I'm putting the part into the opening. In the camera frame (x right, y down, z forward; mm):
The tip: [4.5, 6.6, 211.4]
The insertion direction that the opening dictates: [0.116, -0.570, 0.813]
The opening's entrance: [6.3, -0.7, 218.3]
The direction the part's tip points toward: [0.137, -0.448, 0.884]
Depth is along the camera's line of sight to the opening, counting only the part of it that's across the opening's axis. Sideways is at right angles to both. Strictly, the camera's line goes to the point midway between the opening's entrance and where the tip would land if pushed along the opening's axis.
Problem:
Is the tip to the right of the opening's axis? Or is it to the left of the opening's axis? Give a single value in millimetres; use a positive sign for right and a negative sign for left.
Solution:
-0.4
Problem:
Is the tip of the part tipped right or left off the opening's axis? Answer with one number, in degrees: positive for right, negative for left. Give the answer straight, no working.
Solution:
+2
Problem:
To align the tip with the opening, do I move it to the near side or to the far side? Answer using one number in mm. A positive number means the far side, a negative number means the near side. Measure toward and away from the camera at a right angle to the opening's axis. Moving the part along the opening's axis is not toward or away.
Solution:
-2.1
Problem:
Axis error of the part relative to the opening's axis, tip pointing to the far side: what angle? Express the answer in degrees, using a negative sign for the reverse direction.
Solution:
+8
